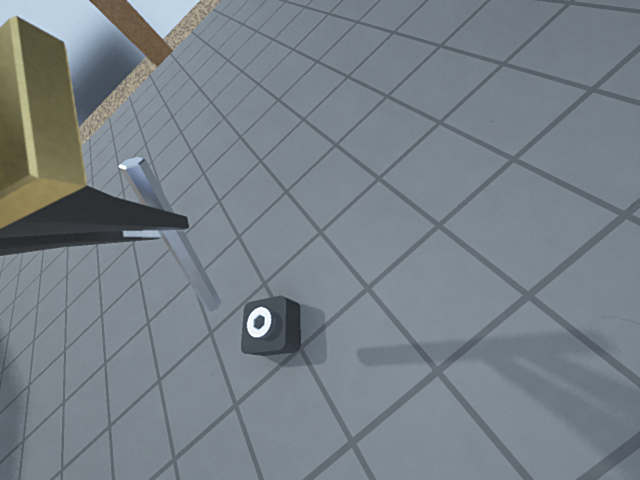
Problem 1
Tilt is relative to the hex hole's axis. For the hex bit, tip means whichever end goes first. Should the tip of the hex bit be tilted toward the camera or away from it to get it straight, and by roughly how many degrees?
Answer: Toward the camera, 13°

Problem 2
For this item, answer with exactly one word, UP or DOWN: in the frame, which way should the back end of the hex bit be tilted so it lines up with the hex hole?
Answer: DOWN

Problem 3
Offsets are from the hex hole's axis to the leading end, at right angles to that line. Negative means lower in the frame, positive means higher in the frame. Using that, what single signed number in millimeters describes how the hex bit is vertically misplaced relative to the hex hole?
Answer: +2 mm

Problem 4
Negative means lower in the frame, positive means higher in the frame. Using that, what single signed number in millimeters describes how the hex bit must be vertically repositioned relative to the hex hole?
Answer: -2 mm

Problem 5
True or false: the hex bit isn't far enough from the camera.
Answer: False
